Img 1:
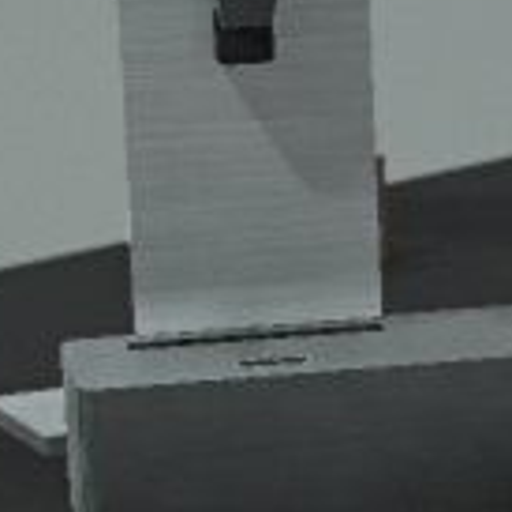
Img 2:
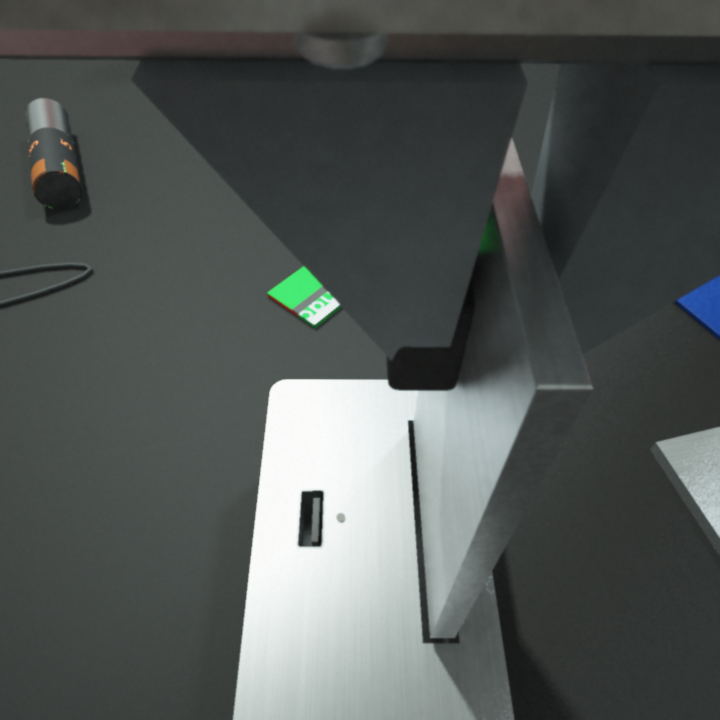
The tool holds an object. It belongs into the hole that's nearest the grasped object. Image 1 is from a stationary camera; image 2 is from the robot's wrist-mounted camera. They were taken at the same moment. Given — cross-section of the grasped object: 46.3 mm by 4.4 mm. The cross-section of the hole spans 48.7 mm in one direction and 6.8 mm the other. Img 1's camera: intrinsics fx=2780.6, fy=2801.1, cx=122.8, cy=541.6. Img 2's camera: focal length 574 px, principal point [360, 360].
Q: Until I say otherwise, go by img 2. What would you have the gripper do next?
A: It's lined up and straight, so slide it straight in.
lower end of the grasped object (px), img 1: [258, 324]
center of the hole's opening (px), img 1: [254, 337]
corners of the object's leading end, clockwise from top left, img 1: [135, 332], [377, 313], [382, 317], [137, 336]
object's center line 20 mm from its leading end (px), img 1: [253, 218]
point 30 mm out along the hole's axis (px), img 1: [246, 177]
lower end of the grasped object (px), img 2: [431, 516]
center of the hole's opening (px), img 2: [430, 517]
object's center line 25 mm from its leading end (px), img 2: [447, 456]
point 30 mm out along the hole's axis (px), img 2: [448, 443]
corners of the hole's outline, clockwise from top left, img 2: [407, 419], [436, 419], [459, 643], [422, 643]
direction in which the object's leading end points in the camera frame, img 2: [-0.01, 0.63, 0.78]
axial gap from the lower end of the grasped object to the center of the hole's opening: 2.3 mm
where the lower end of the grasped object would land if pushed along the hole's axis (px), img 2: [430, 521]
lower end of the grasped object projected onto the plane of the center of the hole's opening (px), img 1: [259, 336]
